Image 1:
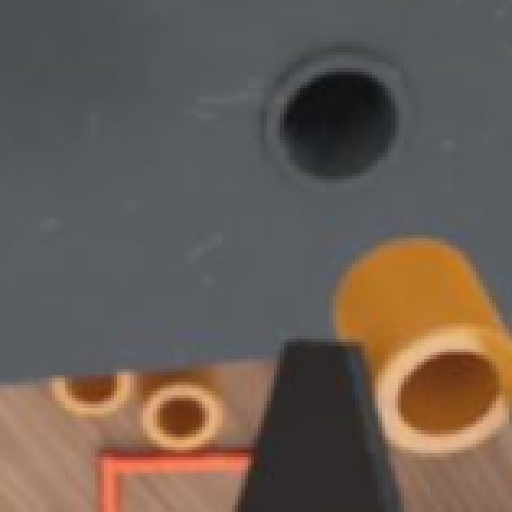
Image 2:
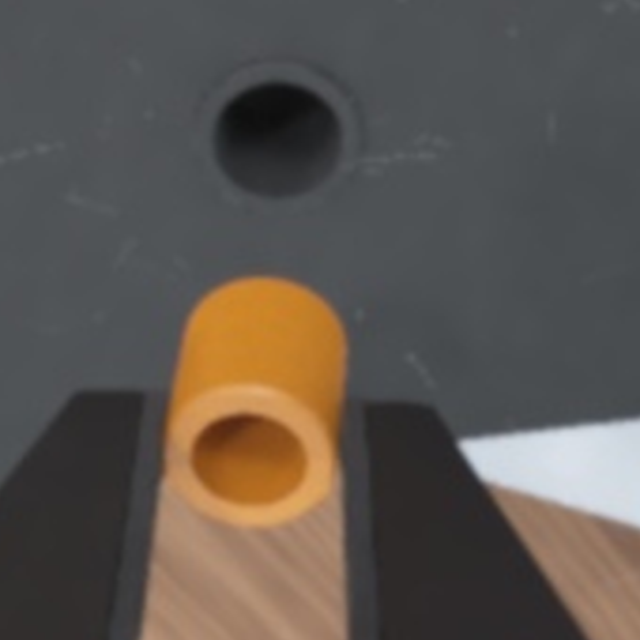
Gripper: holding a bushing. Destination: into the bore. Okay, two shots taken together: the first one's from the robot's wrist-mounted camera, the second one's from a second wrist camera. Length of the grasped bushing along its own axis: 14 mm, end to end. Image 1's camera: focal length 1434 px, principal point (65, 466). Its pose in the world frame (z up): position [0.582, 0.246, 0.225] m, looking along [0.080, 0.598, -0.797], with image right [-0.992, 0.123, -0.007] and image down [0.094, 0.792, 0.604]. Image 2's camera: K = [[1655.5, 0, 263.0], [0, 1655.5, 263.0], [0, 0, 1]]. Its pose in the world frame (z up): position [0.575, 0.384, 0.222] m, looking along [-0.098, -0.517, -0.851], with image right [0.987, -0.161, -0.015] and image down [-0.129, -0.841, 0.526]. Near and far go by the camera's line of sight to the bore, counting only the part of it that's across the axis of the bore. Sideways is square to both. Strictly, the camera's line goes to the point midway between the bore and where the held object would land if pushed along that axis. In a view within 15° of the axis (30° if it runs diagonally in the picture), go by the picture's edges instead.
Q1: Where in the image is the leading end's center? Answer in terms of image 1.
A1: (404, 301)
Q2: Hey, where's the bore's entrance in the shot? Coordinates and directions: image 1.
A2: (338, 126)
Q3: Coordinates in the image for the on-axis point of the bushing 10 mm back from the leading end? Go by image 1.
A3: (434, 365)
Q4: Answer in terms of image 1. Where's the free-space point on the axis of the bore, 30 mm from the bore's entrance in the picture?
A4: (387, 265)
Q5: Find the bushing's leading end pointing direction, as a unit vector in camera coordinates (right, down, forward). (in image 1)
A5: [-0.06, -0.61, 0.79]
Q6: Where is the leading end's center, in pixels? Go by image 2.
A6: (265, 346)
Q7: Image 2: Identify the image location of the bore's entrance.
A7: (277, 141)
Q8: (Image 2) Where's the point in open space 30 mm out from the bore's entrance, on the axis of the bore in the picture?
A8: (274, 315)
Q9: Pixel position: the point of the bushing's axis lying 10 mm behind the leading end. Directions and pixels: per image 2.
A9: (254, 425)
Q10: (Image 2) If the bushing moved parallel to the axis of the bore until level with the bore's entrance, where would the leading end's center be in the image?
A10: (270, 135)
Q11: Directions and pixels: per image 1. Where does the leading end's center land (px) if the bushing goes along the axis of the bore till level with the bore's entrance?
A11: (344, 131)
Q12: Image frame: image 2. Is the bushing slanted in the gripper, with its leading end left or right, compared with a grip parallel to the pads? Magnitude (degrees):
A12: Right, 3.6 degrees
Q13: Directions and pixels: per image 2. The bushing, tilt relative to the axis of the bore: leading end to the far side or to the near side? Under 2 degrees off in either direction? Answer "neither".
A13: neither
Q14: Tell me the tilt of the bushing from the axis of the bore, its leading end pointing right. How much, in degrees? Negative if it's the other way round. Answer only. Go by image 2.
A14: 3.9
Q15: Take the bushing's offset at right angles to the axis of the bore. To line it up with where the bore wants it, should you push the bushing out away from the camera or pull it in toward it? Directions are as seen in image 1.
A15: Pull in
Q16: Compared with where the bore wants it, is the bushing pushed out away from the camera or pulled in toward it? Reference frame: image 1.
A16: Pushed out
